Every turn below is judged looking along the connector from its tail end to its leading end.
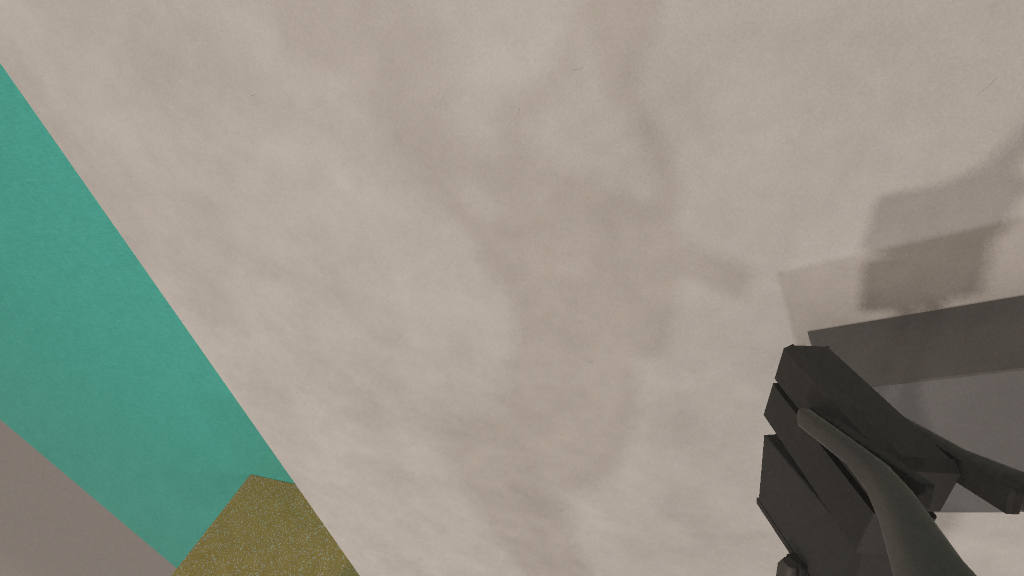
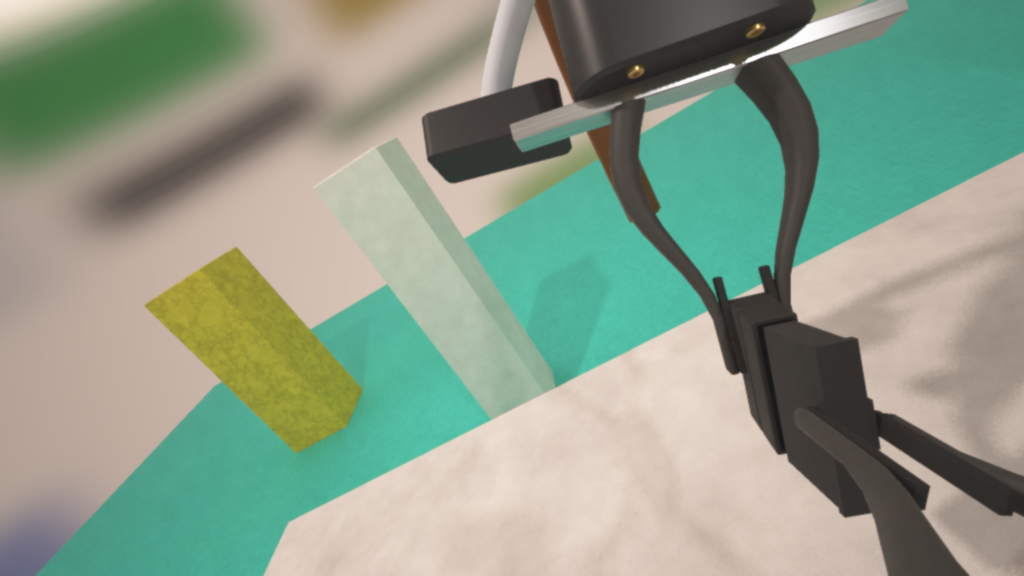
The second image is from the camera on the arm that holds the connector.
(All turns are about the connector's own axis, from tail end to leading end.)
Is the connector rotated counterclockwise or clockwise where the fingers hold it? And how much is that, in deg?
Counterclockwise, 16.1°
